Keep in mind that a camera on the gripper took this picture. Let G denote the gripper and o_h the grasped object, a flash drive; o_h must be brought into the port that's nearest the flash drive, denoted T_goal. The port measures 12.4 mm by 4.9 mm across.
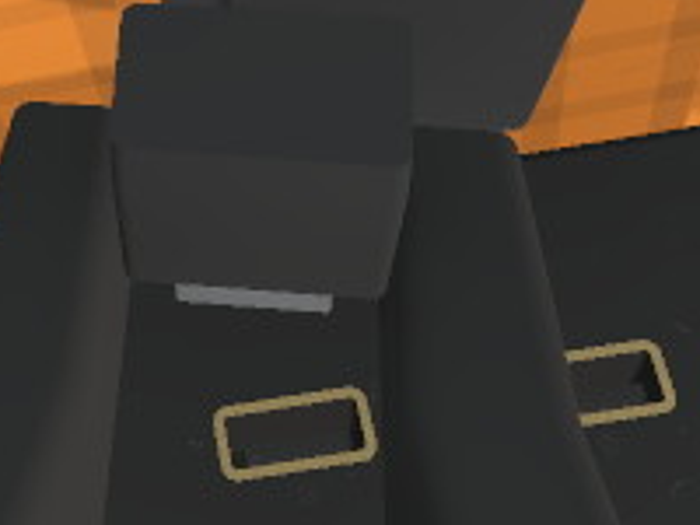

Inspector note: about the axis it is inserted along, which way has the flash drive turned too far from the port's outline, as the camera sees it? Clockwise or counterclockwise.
clockwise

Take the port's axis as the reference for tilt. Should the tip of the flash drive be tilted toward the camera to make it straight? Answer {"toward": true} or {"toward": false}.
{"toward": true}

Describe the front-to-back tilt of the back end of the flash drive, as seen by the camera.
Leaning toward the camera

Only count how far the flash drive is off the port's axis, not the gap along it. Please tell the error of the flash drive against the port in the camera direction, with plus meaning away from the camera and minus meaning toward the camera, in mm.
+3 mm

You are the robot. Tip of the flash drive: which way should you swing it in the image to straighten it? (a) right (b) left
a

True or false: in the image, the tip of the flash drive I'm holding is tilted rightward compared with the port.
False

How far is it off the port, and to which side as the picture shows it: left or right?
3 mm to the left

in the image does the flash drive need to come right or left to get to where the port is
right

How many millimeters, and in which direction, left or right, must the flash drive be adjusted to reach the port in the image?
3 mm, right
